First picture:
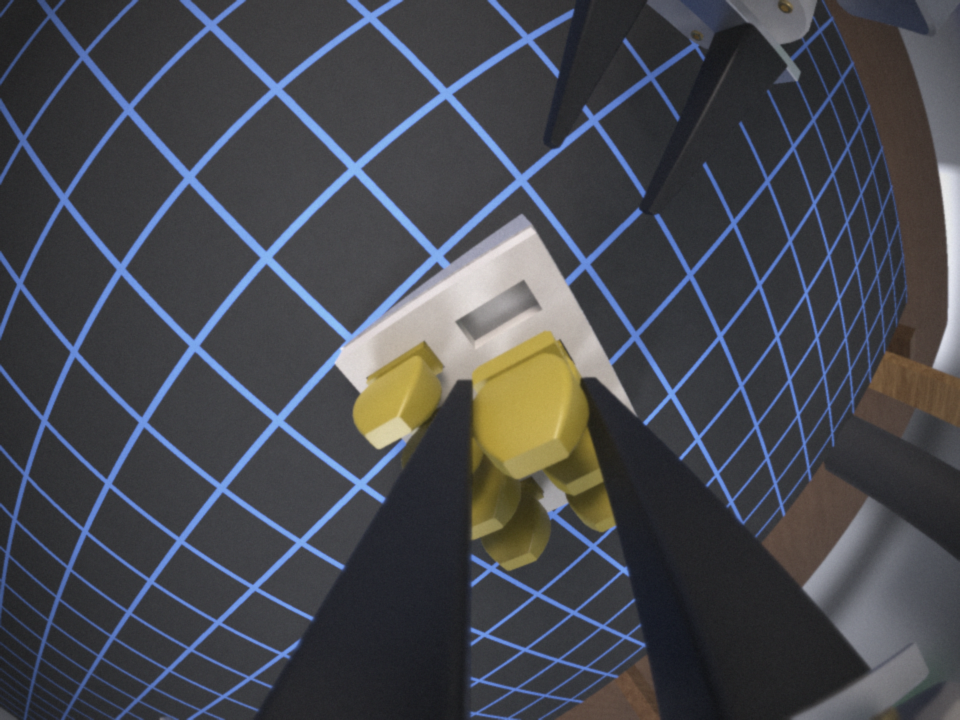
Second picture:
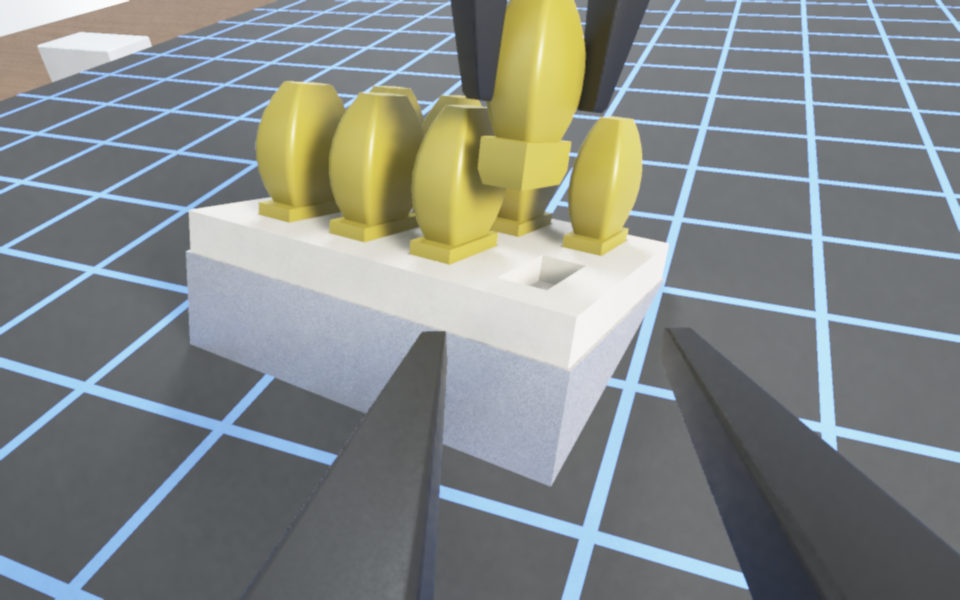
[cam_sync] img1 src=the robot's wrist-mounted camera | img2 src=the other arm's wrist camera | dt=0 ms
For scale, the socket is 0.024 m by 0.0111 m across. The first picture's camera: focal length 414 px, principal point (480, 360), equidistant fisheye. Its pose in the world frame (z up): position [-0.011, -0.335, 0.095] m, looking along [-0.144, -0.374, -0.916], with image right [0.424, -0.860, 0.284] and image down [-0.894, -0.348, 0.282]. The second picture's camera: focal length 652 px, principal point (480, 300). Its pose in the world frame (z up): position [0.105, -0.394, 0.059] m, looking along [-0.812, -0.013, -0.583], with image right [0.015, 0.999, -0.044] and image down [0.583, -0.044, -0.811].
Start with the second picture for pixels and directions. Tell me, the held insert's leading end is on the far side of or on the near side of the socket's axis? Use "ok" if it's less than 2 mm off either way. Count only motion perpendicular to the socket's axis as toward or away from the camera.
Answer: Far side

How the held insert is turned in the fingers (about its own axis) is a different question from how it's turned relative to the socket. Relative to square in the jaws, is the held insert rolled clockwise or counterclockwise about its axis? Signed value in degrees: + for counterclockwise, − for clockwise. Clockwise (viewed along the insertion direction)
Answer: 31

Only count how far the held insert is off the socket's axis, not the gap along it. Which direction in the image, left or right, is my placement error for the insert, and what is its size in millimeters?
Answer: Left, 7.2 mm

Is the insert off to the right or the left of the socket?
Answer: It's off to the left.

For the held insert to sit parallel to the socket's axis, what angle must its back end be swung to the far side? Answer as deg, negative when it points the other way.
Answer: -2

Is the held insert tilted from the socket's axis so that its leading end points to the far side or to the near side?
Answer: Near side

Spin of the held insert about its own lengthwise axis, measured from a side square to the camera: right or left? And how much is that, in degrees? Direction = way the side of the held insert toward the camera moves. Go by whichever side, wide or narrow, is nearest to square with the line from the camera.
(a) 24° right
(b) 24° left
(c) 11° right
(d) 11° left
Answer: b

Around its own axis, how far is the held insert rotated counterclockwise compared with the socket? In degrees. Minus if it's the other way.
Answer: -1
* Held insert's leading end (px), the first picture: (519, 361)
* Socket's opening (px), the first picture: (498, 315)
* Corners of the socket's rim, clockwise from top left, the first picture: (454, 321), (524, 279), (542, 309), (475, 349)
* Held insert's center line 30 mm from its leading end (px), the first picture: (531, 432)
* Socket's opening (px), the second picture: (544, 271)
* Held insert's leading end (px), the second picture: (522, 184)
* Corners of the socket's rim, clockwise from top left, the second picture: (497, 277), (542, 255), (586, 265), (546, 290)
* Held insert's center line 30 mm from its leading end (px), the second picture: (542, 33)
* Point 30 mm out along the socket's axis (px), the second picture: (565, 130)
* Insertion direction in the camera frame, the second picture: [-0.11, 0.94, 0.33]
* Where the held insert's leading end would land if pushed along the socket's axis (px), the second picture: (512, 263)
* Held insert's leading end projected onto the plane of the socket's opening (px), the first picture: (512, 334)

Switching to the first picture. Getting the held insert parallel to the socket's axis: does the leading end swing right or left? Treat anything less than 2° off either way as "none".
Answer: none
